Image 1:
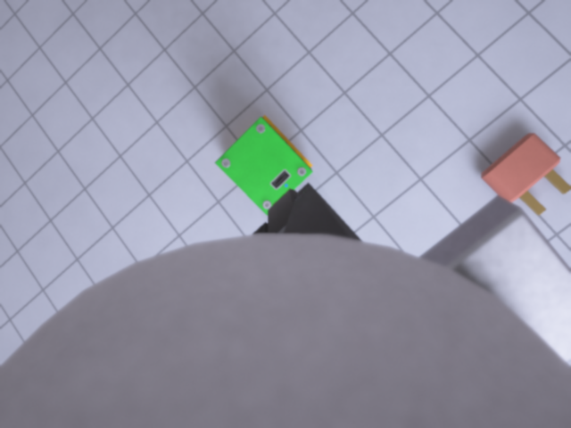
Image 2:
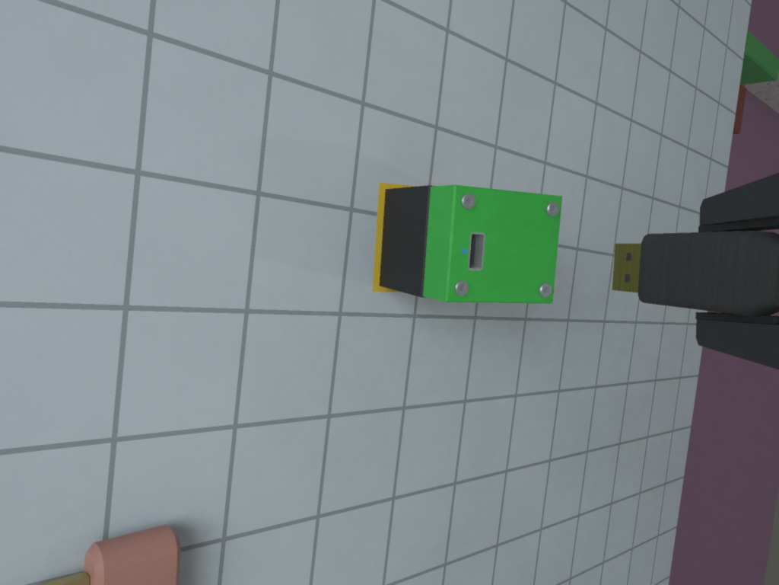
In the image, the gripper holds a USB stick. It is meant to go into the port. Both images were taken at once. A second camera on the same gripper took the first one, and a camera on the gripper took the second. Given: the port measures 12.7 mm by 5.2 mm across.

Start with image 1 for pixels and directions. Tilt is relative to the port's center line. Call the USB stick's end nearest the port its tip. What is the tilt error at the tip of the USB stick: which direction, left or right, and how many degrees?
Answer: Left, 2°

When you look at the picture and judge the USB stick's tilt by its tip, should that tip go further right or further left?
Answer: The tip should go further right.

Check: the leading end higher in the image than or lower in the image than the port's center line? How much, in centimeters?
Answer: 0.19 cm lower

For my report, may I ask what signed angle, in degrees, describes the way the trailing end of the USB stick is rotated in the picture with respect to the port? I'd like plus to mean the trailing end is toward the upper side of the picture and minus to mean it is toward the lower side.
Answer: -6°

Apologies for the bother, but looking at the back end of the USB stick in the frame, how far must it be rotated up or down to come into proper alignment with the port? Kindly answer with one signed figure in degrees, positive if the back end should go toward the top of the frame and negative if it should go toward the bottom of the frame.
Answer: +6°

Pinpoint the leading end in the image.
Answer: (284, 199)

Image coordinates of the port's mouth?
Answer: (280, 179)

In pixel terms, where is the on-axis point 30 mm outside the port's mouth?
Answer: (280, 184)

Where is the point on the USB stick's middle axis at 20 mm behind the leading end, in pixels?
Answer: (286, 211)

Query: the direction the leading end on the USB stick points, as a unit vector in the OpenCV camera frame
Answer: [-0.05, -0.29, 0.96]

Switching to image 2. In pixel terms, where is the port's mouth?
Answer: (476, 251)

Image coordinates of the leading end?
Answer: (620, 267)

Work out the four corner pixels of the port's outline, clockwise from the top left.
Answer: (471, 233), (483, 234), (481, 268), (469, 268)

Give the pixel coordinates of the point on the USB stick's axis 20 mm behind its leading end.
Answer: (679, 270)

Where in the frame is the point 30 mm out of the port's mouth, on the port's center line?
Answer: (526, 256)

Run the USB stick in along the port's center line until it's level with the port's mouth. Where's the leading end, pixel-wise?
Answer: (470, 251)

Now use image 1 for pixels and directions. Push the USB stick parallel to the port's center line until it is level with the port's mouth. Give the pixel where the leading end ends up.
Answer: (283, 182)
